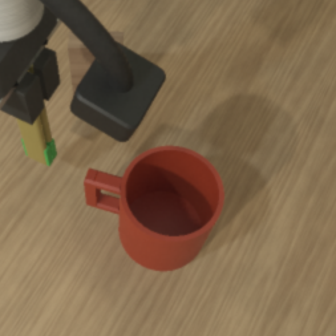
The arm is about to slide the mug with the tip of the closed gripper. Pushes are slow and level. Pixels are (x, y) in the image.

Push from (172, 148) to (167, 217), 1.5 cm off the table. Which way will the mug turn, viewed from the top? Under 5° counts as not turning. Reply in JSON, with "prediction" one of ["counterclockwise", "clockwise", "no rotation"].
{"prediction": "clockwise"}
